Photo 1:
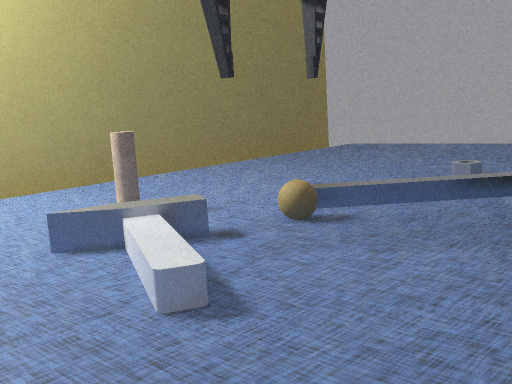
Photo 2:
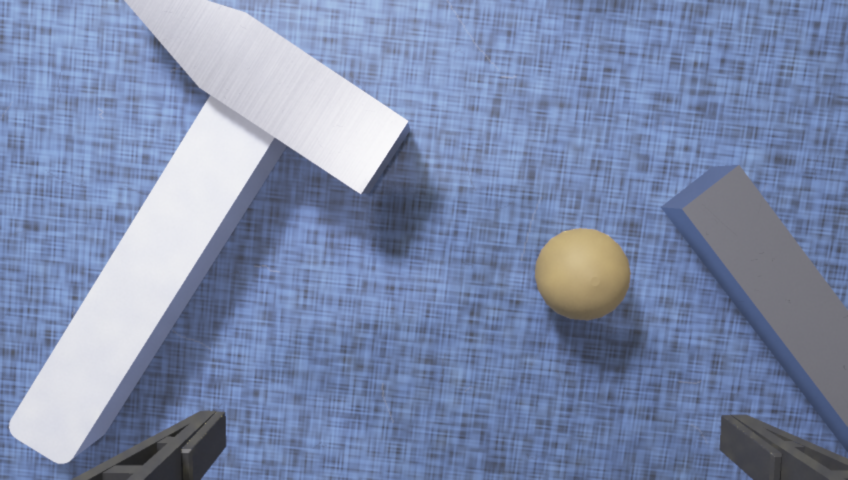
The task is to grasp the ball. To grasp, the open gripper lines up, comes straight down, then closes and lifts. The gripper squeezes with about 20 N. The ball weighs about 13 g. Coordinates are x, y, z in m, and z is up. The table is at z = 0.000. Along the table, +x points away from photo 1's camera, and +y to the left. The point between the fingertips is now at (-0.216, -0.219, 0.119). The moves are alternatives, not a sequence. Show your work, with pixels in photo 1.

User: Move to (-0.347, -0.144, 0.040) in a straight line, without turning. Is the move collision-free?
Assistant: Path of the gripper's tip: (273, 77) to (150, 223)
Height above the table: 0.119 m to 0.040 m
Nothing is in the way.
Answer: Yes

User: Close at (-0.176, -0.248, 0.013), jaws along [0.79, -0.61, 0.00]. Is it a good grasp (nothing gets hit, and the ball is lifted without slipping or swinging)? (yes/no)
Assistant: Open fingertips: (278, 217) and (342, 195)
Their height above the table: 0.013 m
Way in: clear.
The fingers overlap it by 0.017 m from their tips.
They meet a corner or a slope.
That's too steep for friction to hold.
Answer: no
